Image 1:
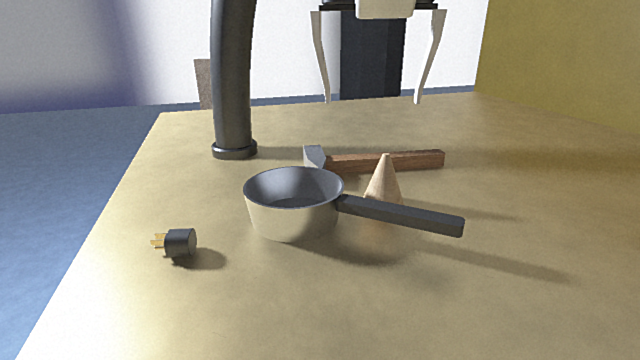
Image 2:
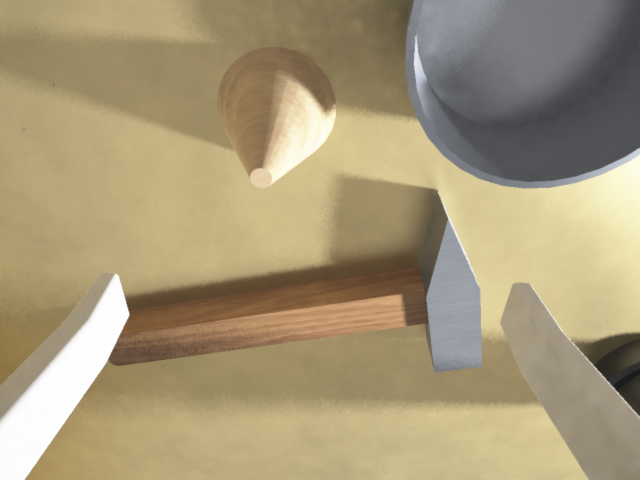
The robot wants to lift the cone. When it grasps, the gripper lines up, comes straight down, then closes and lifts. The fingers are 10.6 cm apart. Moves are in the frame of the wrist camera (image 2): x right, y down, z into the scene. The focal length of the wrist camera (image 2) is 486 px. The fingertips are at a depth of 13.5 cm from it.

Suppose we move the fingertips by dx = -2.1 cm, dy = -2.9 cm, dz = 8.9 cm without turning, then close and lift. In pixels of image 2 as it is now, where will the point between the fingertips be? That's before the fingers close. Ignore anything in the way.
(272, 213)

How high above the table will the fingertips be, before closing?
5.5 cm

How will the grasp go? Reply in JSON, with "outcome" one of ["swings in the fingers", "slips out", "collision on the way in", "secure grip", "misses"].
{"outcome": "misses"}

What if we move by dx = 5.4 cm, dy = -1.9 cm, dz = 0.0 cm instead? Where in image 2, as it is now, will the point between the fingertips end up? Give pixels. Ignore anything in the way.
(511, 233)

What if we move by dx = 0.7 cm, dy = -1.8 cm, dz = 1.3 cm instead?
(339, 235)

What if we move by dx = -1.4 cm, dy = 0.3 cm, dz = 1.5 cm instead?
(271, 303)

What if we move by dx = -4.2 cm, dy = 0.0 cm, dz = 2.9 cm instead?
(192, 289)

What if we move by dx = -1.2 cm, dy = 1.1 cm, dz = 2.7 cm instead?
(281, 322)

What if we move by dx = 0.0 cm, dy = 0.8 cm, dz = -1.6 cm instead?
(315, 342)

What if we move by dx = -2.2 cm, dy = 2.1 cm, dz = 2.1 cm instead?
(246, 358)

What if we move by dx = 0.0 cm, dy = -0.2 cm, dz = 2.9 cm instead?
(316, 282)
